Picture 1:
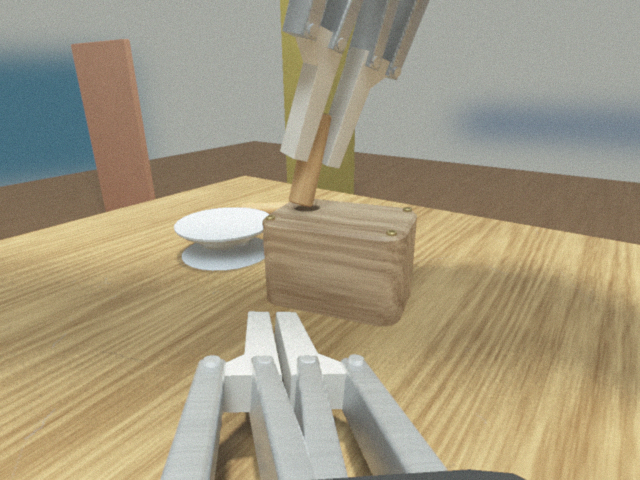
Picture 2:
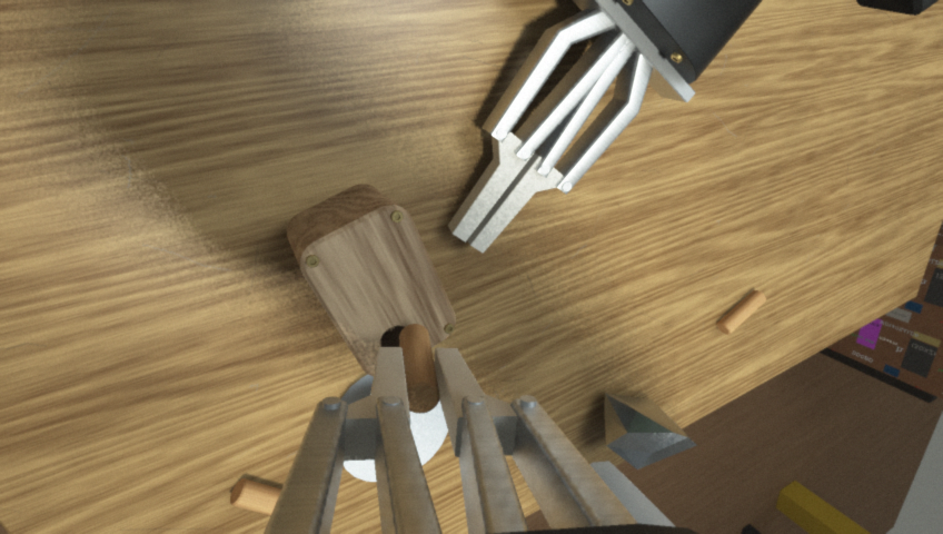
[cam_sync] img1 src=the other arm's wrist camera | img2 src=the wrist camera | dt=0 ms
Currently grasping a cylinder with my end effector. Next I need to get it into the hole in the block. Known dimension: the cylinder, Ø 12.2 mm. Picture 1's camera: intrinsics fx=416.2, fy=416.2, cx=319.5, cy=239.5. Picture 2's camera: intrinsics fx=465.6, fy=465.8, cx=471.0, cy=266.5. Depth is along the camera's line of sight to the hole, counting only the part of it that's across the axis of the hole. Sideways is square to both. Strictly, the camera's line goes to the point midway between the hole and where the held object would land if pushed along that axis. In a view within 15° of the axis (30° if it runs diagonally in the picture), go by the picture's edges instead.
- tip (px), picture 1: (300, 203)
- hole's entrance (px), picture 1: (307, 207)
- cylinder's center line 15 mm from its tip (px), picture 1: (306, 173)
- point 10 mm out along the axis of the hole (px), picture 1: (306, 188)
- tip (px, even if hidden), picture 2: (414, 336)
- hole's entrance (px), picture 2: (395, 340)
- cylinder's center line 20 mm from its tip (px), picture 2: (417, 361)
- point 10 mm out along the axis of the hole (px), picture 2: (403, 352)
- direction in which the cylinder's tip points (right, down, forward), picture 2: [-0.17, -0.34, 0.92]
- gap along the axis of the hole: 4 mm
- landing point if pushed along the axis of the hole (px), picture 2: (410, 331)
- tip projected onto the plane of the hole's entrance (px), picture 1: (300, 211)
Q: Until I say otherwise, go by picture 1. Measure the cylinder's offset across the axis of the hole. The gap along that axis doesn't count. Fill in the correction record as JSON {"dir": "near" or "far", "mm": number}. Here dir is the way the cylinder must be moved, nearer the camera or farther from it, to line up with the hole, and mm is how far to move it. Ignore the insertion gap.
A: {"dir": "far", "mm": 6}
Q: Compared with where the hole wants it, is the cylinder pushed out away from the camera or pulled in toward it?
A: Pulled in
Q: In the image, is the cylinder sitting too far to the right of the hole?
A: No
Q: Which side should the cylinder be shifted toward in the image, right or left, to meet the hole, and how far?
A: Right, 3 mm
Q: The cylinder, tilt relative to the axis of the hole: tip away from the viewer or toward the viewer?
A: toward
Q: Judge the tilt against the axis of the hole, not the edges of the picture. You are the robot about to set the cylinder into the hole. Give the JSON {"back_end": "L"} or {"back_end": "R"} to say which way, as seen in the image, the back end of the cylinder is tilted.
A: {"back_end": "R"}
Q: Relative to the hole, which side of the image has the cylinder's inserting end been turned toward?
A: Left
